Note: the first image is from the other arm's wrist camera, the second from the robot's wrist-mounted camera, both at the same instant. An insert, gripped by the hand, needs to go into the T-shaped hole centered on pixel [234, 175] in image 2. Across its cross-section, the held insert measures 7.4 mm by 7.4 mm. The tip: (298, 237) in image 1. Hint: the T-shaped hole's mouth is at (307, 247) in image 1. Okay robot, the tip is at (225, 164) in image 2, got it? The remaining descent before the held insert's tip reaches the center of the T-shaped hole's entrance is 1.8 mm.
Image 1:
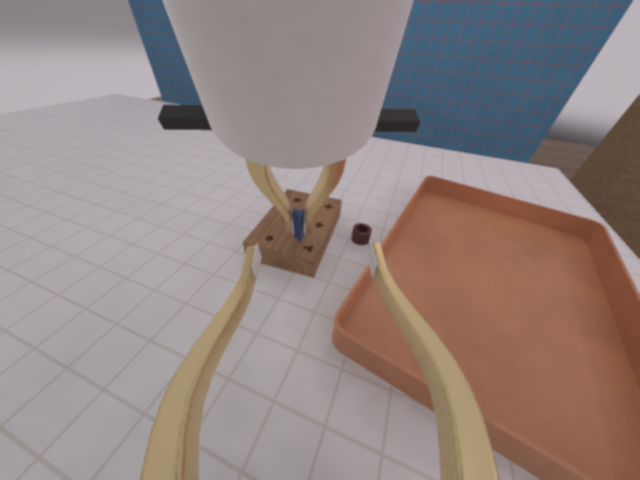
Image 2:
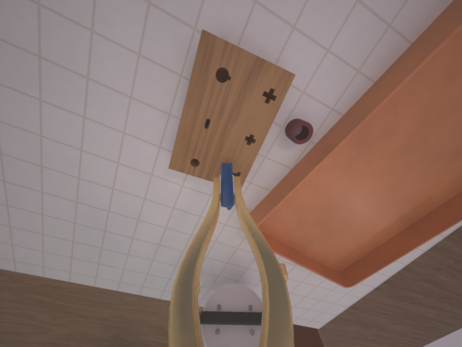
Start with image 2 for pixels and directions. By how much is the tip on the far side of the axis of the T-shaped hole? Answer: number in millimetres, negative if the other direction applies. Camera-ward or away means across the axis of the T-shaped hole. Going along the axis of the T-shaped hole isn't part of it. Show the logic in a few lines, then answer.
Image 2: tip at (225, 164), T-shaped hole at (234, 175)
Image 1: tip at (298, 237), T-shaped hole at (307, 247)
Let g be the gap along the axis, d the offset away from image 2's camera, and s the offset to the right in image 2
s ≈ -6.2 mm
In image 2 it looks -9.4 mm out along the axis: 0.47 g + 0.88 d + 0.04 s = -9.4
In image 1 it looks 8.5 mm out along the axis: 0.73 g - 0.68 d + 0.09 s = 8.5
Solving: g = 1.8 mm, d = -11.4 mm
So: -11.4
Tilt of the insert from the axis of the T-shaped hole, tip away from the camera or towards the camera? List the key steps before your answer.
If it were straight, the insert would be seen about 24° from end-on
It's seen about 44° from end-on
Its tail end leans 44 - 24 = 20° away from the camera, so its tip points towards the camera
So: towards
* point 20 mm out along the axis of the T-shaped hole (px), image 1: (307, 228)
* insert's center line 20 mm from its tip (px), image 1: (298, 225)
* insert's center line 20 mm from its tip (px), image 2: (226, 184)
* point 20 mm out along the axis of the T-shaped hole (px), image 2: (236, 188)
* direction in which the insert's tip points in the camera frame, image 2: [-0.04, -0.73, 0.68]
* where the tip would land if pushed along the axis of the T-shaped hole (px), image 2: (225, 164)
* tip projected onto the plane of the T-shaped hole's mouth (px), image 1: (298, 239)
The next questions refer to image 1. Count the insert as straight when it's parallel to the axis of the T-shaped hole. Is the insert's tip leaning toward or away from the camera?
It's leaning away from the camera.
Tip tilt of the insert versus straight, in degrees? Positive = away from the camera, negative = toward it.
+20°
